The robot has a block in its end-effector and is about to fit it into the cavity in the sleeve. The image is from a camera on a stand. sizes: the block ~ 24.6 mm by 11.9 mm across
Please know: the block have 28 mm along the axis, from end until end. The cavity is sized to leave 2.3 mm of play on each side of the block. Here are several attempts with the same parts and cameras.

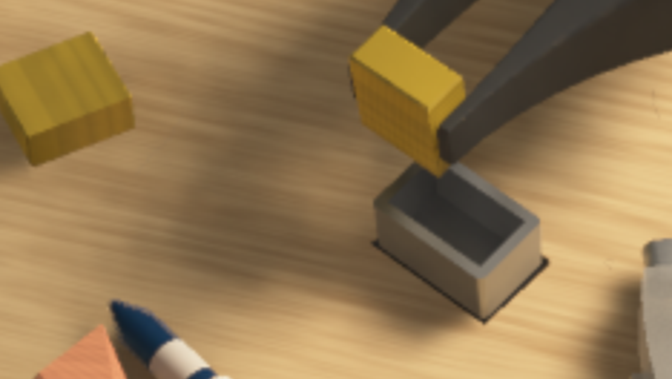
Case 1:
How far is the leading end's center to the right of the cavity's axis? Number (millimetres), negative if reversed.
-7.6
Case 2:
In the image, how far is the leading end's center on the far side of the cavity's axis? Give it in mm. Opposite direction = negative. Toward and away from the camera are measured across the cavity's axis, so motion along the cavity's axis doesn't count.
+16.8
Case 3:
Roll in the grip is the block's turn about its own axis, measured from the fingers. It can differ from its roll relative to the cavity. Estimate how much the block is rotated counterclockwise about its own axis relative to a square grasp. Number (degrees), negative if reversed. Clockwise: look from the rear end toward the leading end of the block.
0
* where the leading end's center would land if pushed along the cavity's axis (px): (419, 157)
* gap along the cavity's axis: 8.6 mm

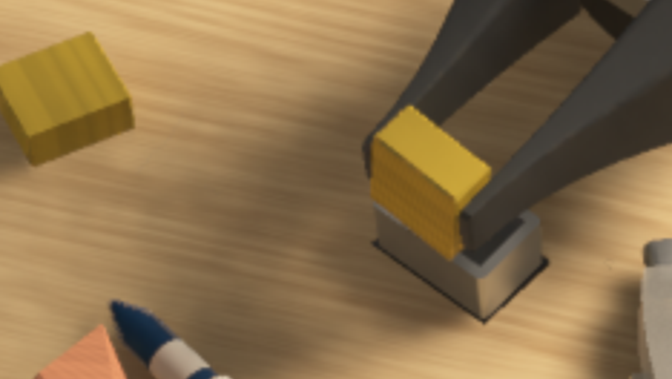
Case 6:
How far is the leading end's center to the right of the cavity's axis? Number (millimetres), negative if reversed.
-6.9
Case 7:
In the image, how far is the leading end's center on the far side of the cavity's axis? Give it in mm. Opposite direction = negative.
-8.5
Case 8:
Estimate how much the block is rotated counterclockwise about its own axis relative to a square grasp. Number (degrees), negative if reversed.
0
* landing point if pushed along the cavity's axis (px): (430, 243)
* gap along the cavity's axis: 12.2 mm

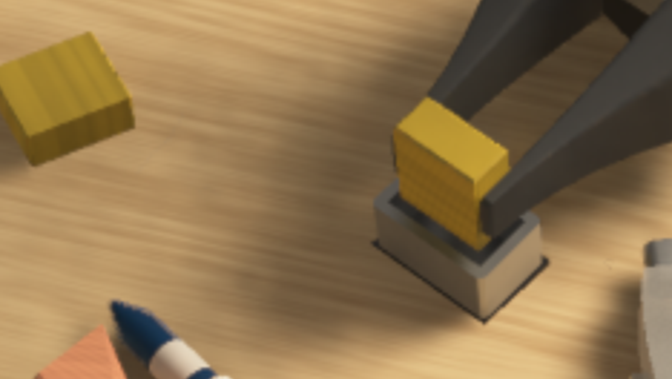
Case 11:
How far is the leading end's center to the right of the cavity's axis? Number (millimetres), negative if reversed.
0.0
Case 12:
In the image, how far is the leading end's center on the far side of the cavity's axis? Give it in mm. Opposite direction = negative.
0.0
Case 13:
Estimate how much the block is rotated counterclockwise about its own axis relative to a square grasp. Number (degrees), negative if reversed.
0
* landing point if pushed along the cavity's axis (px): (456, 211)
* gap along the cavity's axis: 1.0 mm

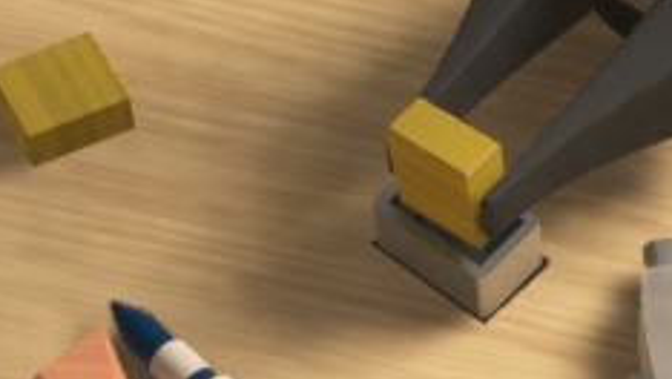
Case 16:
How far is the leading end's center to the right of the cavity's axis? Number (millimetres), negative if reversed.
+0.1
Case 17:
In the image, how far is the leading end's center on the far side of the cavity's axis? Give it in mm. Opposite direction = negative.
-0.5
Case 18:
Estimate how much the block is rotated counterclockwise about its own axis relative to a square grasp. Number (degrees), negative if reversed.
0
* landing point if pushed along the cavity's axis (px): (456, 213)
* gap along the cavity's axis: 1.1 mm

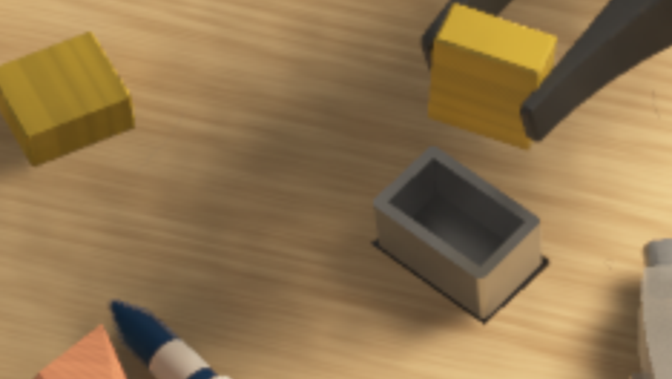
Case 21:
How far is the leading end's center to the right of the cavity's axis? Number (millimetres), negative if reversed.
+8.7
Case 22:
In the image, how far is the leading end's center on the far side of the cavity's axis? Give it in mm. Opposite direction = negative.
+3.2
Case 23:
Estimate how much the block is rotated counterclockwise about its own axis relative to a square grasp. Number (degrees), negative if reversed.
+21
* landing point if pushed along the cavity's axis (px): (492, 197)
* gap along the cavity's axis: 31.9 mm

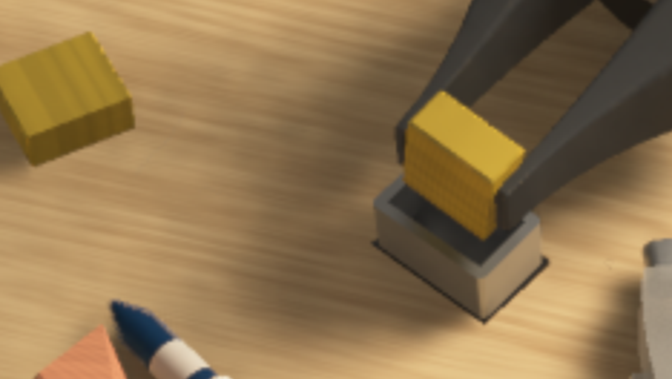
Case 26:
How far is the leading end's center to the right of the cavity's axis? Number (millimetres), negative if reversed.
+0.8
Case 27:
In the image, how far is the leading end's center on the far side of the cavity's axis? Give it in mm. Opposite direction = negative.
+2.7
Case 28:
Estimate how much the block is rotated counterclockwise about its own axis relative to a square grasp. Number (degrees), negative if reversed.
0
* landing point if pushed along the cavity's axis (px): (459, 202)
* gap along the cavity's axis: 2.8 mm

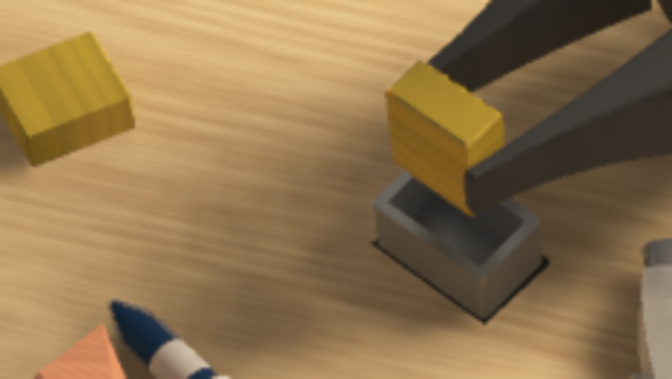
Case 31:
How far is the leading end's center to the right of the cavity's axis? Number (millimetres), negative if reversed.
-0.7
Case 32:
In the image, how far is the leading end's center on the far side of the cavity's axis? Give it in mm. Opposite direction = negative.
-0.8
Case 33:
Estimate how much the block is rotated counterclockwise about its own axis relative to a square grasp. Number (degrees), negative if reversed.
+13
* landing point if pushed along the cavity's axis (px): (453, 214)
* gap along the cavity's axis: 16.1 mm
